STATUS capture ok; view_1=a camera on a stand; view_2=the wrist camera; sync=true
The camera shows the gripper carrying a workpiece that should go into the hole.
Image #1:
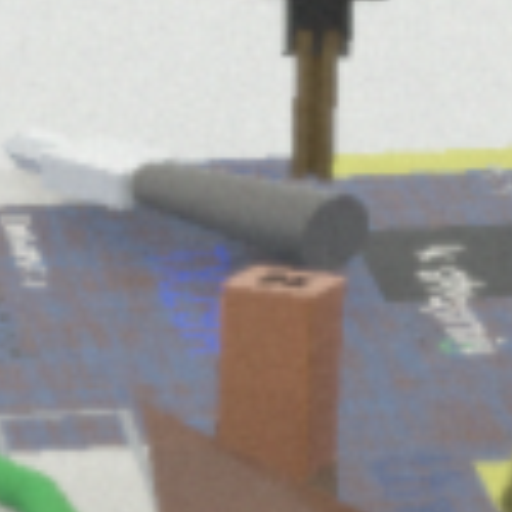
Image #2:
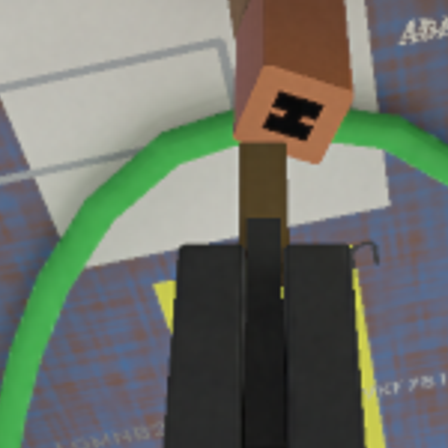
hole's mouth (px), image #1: [283, 280]
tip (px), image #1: [311, 176]
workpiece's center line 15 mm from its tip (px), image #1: [317, 43]
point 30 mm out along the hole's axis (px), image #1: [295, 14]
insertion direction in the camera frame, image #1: [-0.05, 0.96, 0.29]
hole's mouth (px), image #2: [292, 116]
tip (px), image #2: [263, 160]
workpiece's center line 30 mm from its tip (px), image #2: [264, 371]
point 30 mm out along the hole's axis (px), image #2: [298, 301]
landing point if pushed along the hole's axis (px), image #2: [262, 98]
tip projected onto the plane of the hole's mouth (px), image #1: [307, 275]
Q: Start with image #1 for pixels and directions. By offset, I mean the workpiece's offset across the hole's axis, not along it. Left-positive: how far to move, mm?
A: 2.6 mm
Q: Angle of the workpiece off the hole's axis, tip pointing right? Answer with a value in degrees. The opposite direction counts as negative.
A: 0
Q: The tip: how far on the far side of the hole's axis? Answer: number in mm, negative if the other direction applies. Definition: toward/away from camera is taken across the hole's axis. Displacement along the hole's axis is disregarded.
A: 3.4
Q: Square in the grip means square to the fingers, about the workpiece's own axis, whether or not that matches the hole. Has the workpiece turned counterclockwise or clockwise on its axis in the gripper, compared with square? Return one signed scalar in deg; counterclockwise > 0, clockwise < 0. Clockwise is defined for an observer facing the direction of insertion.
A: 0
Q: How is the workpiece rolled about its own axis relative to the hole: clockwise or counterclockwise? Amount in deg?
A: counterclockwise, 21°
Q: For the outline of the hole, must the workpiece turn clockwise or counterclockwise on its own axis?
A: clockwise
